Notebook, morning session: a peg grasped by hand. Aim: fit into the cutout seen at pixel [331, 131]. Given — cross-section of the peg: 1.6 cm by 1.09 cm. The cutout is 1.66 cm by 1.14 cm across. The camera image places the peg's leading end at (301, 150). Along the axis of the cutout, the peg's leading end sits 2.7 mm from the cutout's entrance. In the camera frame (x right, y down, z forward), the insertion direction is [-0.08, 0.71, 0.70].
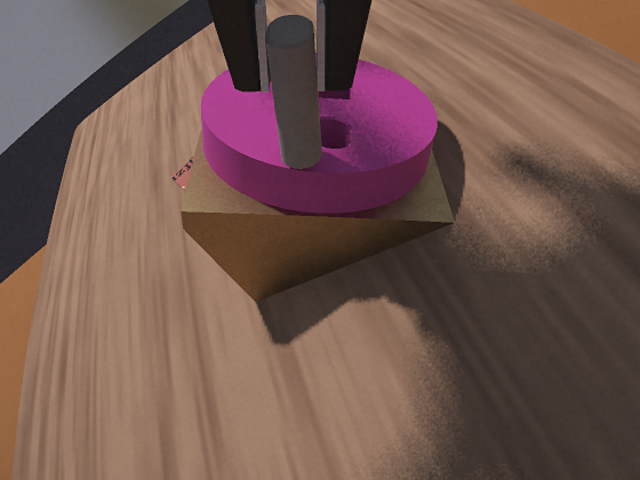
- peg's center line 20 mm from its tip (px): (295, 91)

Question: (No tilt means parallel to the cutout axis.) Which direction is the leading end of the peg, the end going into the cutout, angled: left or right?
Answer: right

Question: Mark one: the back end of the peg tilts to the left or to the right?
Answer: left

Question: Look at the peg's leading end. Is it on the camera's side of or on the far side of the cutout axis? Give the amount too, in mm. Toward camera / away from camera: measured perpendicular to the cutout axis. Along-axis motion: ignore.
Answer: 15.5 mm to the camera's side

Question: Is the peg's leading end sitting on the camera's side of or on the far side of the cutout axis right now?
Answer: camera's side
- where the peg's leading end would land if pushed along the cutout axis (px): (301, 159)
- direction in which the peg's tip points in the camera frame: [0.05, 0.62, 0.78]

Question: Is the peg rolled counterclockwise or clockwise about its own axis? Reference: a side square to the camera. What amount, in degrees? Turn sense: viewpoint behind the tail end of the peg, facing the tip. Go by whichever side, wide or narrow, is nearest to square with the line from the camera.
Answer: 5 degrees clockwise

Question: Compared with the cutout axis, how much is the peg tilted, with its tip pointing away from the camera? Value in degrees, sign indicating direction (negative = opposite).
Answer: +7
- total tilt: 10 degrees
